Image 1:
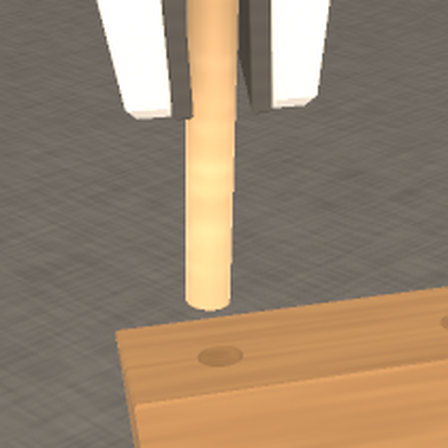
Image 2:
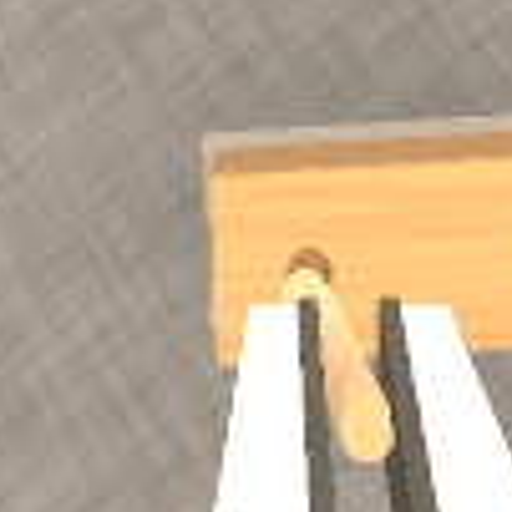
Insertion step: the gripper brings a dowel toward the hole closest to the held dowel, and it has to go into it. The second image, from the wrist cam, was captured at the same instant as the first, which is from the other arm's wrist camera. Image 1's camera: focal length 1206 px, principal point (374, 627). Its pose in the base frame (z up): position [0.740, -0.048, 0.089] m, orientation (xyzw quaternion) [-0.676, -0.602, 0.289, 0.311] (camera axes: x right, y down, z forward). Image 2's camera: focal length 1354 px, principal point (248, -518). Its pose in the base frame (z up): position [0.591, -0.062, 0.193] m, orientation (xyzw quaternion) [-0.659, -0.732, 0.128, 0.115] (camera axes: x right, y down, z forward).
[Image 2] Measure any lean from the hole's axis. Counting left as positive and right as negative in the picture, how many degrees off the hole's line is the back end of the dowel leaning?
-6.3°

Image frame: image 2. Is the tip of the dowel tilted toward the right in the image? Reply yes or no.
no

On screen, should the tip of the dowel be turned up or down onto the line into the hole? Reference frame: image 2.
down

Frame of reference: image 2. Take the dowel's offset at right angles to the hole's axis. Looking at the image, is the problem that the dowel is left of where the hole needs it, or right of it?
It's left of it.
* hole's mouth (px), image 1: (220, 356)
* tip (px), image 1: (207, 299)
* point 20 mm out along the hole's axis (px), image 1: (200, 166)
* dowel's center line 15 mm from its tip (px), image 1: (210, 154)
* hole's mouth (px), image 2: (309, 273)
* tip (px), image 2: (305, 293)
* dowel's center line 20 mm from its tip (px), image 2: (339, 367)
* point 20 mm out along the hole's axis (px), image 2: (318, 318)
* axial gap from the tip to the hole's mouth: 6.8 mm
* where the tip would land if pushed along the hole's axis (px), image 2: (302, 279)
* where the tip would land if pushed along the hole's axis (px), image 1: (214, 359)
